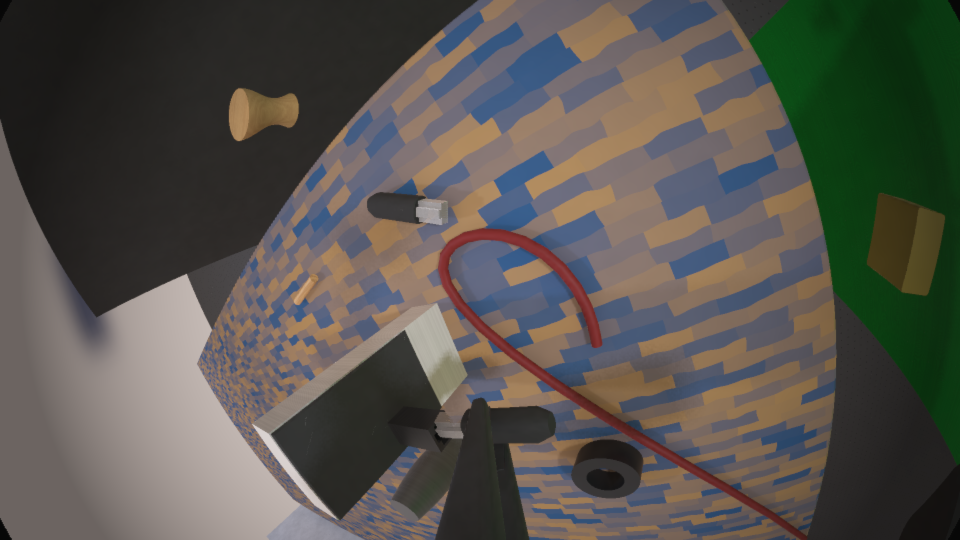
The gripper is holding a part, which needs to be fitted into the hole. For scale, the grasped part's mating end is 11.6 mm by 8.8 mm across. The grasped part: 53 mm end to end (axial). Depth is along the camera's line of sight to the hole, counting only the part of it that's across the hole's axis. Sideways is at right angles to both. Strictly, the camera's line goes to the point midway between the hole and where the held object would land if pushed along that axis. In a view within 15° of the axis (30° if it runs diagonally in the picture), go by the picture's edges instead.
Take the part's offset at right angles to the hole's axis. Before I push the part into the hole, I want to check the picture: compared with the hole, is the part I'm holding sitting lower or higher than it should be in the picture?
higher
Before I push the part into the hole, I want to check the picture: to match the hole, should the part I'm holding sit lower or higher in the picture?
lower
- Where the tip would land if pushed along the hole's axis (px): [441, 424]
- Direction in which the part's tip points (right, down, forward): [-0.87, 0.22, 0.45]
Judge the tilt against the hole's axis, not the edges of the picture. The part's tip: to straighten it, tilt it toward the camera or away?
Away, by 4°.
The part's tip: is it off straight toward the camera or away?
Toward, by 4°.
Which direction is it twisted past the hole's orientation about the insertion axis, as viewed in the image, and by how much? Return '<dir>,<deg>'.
counterclockwise,7
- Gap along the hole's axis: 0.5 mm
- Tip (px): [442, 424]
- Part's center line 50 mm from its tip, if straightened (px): [541, 432]
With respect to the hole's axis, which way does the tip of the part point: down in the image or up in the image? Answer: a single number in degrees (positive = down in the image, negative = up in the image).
4
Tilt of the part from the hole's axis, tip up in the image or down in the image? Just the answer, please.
Down
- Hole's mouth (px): [442, 431]
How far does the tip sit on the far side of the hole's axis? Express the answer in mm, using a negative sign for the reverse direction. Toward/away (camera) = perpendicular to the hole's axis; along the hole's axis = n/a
-1.7
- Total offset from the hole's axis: 3.6 mm
